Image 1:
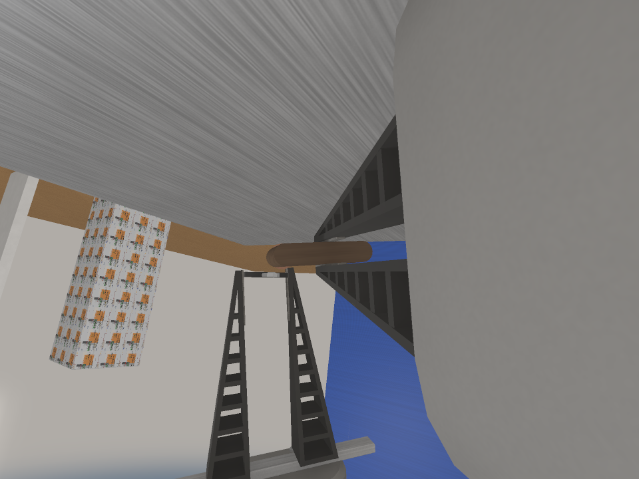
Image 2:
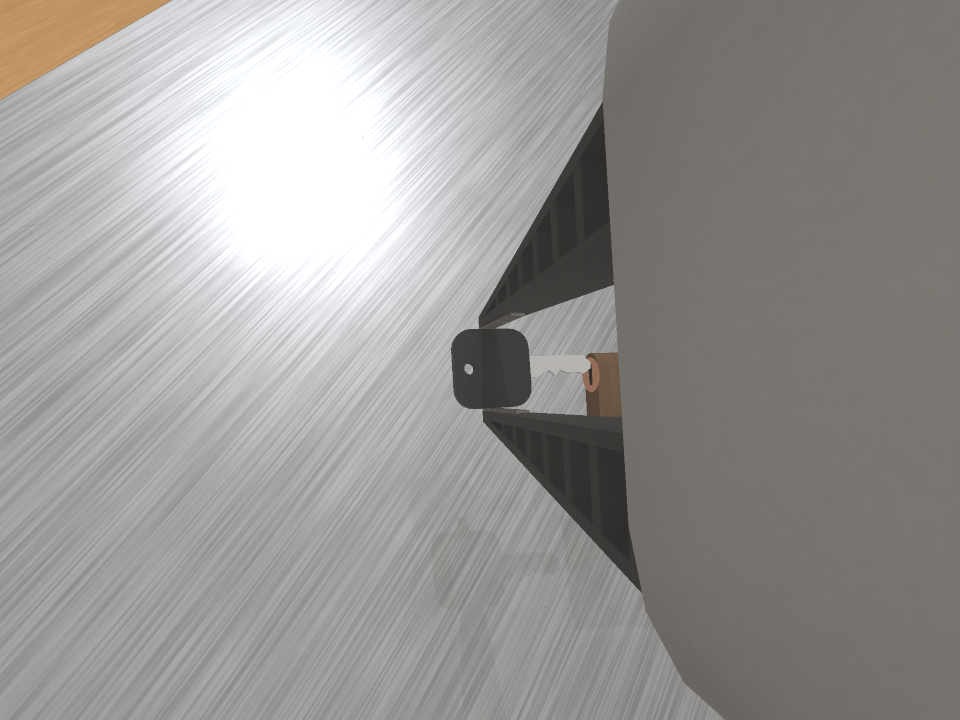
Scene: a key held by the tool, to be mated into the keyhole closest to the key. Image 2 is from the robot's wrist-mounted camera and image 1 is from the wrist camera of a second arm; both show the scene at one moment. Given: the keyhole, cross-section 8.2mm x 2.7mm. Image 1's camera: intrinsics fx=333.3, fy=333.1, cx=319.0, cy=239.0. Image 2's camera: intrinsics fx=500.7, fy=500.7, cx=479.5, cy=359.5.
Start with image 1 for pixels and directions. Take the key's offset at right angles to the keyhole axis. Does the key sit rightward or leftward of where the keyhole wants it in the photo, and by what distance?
Leftward, 2.7 mm
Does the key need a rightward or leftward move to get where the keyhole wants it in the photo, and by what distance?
Rightward, 2.7 mm
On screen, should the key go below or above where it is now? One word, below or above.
above
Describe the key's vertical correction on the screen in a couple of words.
Move it up
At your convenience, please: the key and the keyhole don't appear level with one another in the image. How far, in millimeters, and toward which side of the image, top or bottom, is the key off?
Toward the bottom, 9.8 mm
